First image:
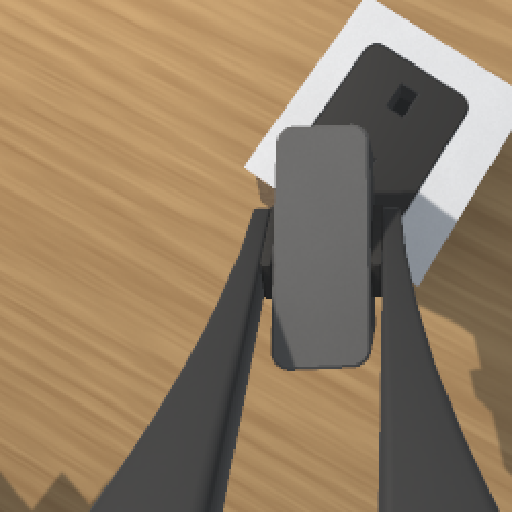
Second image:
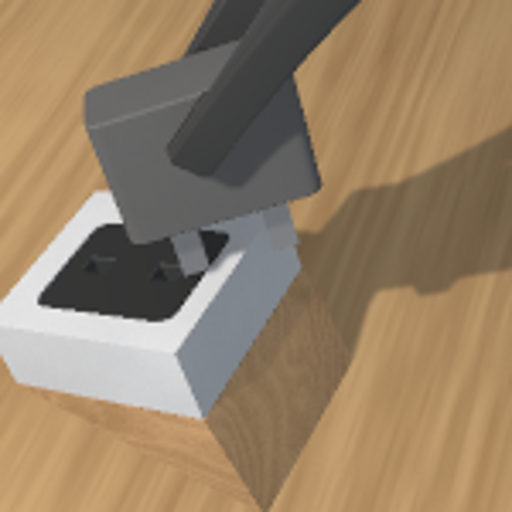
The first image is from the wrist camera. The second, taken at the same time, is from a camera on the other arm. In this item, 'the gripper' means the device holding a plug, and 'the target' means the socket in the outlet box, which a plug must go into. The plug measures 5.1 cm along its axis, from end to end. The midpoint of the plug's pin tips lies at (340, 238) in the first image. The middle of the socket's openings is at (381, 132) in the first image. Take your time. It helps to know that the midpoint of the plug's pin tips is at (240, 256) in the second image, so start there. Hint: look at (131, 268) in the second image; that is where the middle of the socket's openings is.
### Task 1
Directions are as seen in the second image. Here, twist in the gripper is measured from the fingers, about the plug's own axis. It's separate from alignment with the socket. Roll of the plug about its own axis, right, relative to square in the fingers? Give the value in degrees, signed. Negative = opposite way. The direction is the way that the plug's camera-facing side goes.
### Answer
1
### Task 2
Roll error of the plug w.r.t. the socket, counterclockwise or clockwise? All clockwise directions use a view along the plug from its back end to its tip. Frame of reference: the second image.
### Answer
Counterclockwise
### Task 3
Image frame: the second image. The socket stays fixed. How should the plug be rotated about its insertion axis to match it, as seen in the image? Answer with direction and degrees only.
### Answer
clockwise 35 degrees
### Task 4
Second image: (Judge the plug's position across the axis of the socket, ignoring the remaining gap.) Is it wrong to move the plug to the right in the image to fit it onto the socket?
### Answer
Yes
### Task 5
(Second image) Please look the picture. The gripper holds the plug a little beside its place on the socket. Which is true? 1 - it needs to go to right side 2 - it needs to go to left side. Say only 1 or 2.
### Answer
2
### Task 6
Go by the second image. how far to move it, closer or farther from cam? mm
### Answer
farther, 14.9 mm
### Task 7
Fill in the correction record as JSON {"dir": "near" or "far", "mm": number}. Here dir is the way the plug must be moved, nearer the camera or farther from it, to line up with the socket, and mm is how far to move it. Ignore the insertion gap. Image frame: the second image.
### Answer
{"dir": "far", "mm": 14.9}
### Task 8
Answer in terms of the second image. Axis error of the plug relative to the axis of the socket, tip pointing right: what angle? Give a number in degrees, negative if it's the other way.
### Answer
-1
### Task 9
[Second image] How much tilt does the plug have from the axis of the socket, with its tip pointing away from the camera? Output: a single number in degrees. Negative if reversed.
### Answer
1
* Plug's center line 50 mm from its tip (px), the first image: (322, 241)
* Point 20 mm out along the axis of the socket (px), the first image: (381, 119)
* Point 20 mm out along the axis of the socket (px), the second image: (104, 207)
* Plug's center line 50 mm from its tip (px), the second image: (183, 80)
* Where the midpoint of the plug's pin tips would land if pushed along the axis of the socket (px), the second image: (242, 261)
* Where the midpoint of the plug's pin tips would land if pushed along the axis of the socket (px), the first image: (340, 238)
